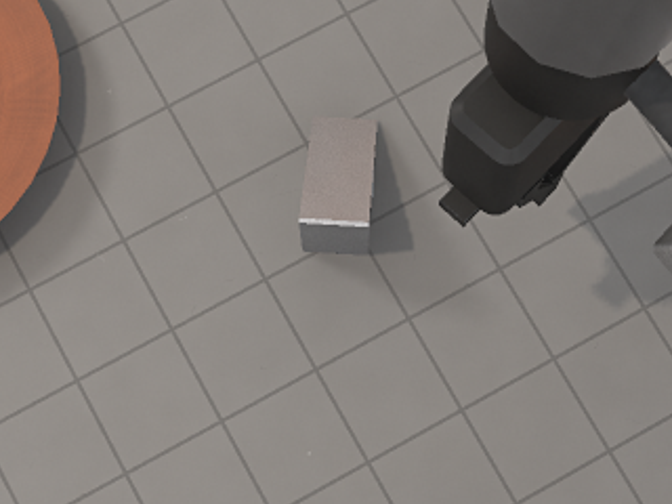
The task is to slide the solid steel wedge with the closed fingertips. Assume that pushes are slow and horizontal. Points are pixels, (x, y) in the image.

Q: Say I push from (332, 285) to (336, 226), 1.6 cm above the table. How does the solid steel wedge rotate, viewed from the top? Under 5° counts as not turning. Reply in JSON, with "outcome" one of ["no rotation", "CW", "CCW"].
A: {"outcome": "no rotation"}
